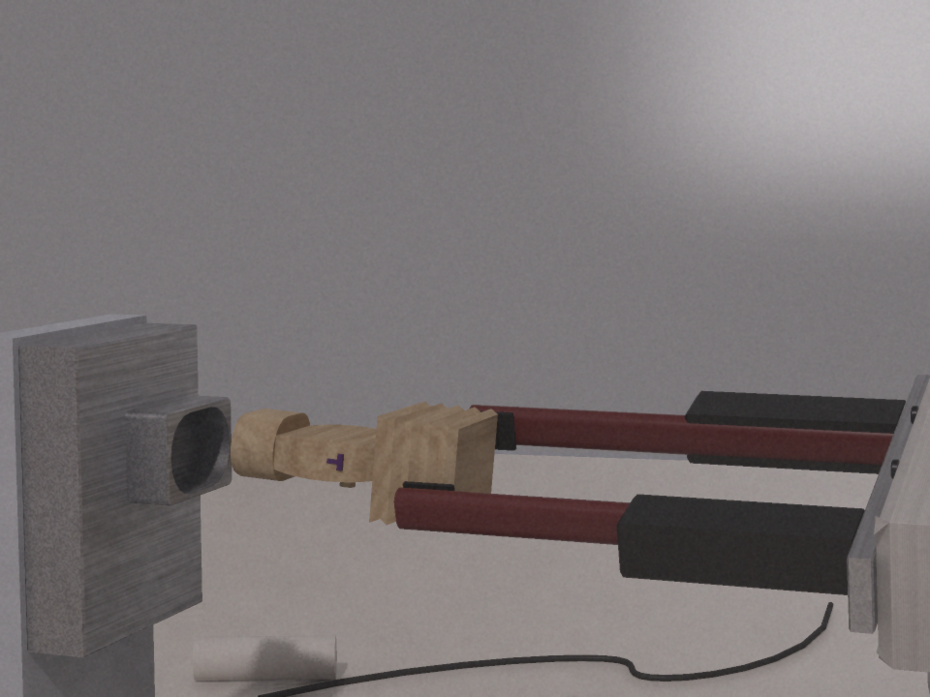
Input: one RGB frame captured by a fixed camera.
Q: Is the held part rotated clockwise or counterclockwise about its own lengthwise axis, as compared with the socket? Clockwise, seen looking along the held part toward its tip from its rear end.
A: clockwise

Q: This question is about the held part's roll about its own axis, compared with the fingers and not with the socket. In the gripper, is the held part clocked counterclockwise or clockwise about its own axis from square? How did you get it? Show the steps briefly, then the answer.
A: Across its tip, its midline runs from (247, 471) to (252, 411)
Square in the fingers, that would run from (251, 468) to (248, 413)
So it's rolled about 18° clockwise
Answer: clockwise

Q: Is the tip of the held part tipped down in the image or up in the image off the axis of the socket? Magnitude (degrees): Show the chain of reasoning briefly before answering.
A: Tip at (250, 441)
50 mm back along its center line: (417, 462)
If it were straight, that would be at (413, 450)
The difference has a component of 11.3 px down in the image
At about 3.63 px/mm, that's 11.3 / 3.63 = 3.1 mm
Its rear end leans asin(3.1 / 50) = 4° that way, so its tip points up in the image
Answer: up, 4 degrees

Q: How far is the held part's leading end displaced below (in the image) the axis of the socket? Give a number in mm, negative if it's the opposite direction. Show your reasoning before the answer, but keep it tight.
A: Tip at (250, 441), socket at (201, 450)
Gap along the axis ≈ 4.4 mm
Pushed straight in, it lands at (236, 440)
Its miss has a component of 11.3 px up in the image
Scale that way ≈ 3.58 px/mm
Offset = 11.3 / 3.58 = 3.2 mm
Answer: -3.2

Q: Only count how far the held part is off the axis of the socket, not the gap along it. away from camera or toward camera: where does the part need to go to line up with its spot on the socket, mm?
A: toward camera, 20.6 mm

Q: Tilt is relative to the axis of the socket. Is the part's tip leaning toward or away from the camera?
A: It's leaning toward the camera.

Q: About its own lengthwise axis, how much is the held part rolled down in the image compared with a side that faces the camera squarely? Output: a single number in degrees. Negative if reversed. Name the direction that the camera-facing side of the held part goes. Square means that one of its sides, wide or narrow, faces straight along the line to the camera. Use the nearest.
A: +9

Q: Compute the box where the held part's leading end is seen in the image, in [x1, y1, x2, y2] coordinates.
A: [230, 409, 268, 473]

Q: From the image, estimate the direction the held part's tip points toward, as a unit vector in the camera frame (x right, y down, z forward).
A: [-0.96, -0.10, 0.27]

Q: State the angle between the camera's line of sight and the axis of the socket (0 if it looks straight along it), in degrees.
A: 62 degrees
